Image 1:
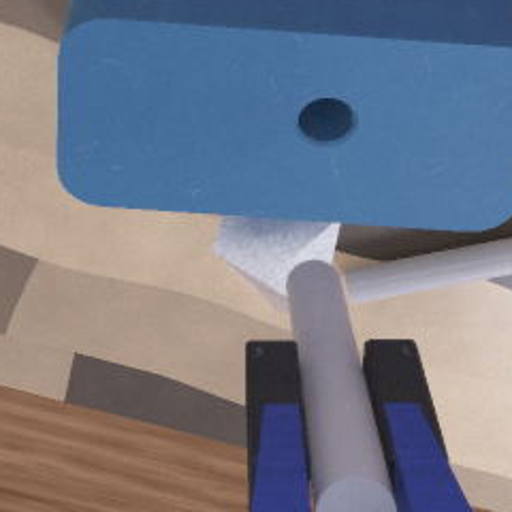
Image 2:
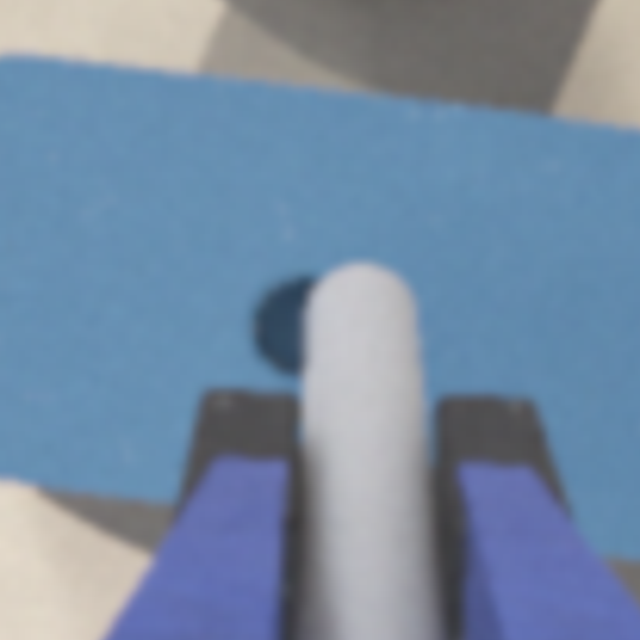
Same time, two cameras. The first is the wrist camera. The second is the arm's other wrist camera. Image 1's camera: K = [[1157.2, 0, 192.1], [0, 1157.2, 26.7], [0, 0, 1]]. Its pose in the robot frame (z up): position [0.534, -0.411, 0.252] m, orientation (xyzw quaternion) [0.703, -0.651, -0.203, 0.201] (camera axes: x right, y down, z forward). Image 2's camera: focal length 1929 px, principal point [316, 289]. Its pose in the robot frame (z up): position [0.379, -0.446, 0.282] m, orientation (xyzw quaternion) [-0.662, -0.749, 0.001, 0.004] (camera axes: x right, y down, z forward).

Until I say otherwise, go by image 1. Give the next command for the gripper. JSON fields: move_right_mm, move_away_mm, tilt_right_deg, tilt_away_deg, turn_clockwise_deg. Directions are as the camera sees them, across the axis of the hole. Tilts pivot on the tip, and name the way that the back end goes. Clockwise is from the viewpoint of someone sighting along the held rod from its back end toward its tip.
{"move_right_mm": 5.8, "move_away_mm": -1.4, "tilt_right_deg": -3, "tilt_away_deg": 22, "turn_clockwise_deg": 0}
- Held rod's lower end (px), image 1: [313, 285]
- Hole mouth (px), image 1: [326, 122]
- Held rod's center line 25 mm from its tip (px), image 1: [325, 349]
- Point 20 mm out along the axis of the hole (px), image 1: [333, 183]
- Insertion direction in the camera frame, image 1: [0.02, -0.55, 0.84]
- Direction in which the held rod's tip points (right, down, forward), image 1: [0.03, -0.20, 0.98]
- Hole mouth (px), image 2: [303, 328]
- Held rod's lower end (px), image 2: [362, 315]
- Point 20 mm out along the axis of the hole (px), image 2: [302, 330]
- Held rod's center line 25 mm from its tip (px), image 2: [365, 428]
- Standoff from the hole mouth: 46 mm
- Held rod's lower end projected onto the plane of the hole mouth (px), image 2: [351, 312]
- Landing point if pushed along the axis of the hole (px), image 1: [300, 130]
